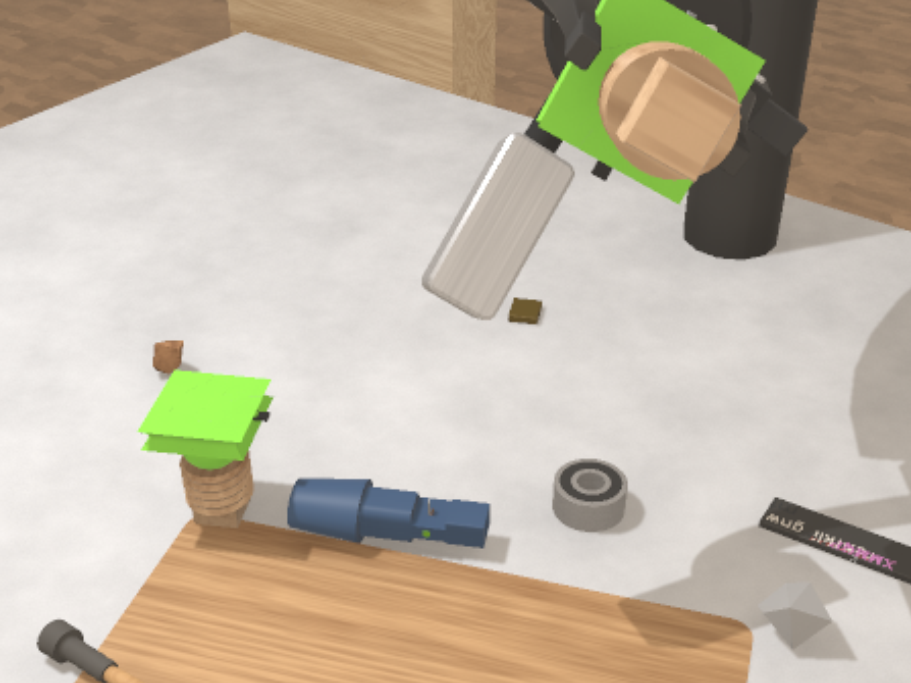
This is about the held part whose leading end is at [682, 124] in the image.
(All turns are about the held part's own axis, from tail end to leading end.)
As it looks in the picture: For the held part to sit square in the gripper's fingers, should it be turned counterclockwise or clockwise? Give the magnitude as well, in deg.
Clockwise, 5°
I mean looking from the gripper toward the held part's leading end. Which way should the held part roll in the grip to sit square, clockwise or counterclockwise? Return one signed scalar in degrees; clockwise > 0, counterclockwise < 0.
-5
